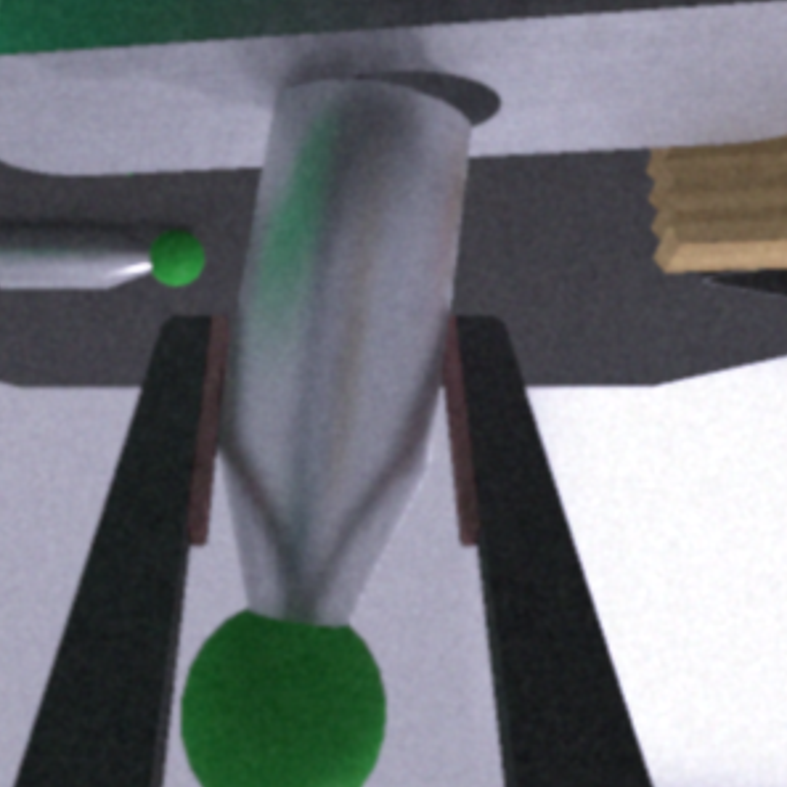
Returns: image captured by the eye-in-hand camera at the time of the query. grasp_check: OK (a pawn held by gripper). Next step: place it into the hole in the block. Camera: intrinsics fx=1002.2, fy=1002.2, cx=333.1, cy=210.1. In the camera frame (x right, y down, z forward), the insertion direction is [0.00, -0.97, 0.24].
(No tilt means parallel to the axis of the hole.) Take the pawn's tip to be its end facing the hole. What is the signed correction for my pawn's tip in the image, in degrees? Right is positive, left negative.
-8.6°
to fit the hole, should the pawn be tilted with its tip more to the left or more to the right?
left
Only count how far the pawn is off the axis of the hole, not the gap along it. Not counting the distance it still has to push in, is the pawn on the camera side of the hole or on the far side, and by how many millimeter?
On the camera side, 3.9 mm.
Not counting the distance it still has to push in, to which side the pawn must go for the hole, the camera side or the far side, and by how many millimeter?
To the far side, 3.9 mm.
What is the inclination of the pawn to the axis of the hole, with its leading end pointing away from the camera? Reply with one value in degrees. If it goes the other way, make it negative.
1.0
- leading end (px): (372, 117)
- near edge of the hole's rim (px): (401, 70)
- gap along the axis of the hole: 2.5 mm
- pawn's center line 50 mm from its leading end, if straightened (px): (376, 542)
